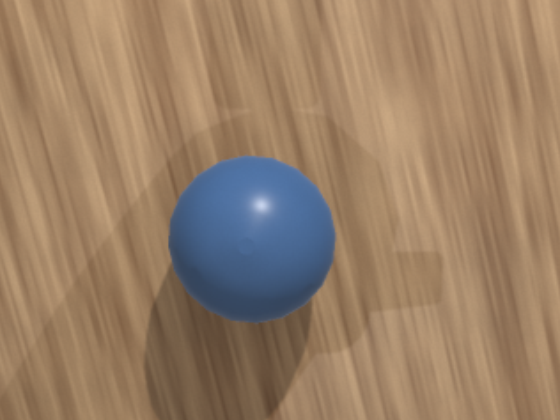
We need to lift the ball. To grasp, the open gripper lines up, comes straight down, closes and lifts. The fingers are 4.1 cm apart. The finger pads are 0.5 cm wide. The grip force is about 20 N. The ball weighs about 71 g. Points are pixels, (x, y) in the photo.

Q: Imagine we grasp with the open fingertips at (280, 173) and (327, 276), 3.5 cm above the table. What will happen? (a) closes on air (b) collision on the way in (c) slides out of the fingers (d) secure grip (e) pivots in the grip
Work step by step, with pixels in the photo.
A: Way in: a finger hits the ball at (272, 175).
Answer: b
